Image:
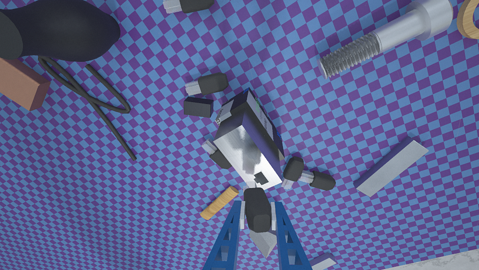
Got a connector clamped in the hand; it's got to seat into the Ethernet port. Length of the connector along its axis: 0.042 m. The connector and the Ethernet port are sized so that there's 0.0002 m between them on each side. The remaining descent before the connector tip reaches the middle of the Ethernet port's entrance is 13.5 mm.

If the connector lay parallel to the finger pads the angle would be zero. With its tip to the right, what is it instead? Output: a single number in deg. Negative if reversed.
-11

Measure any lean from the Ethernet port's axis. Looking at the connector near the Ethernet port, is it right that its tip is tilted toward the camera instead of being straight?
No

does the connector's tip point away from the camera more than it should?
yes

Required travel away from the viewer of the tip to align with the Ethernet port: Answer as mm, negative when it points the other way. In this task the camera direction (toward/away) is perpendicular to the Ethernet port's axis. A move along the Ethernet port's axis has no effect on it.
1.1

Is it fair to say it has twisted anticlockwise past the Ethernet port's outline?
No

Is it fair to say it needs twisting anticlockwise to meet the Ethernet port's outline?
Yes

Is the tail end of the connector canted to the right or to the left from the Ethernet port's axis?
Right

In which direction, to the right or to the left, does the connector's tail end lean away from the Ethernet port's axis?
Right

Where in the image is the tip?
(250, 188)

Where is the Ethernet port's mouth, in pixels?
(261, 178)

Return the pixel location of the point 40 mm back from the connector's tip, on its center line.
(261, 221)

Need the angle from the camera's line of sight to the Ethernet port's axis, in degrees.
39°

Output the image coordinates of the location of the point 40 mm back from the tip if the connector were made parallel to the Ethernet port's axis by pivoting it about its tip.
(247, 235)

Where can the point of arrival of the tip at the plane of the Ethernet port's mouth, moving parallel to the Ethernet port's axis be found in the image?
(251, 176)

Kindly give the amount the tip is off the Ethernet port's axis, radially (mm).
8.0 mm
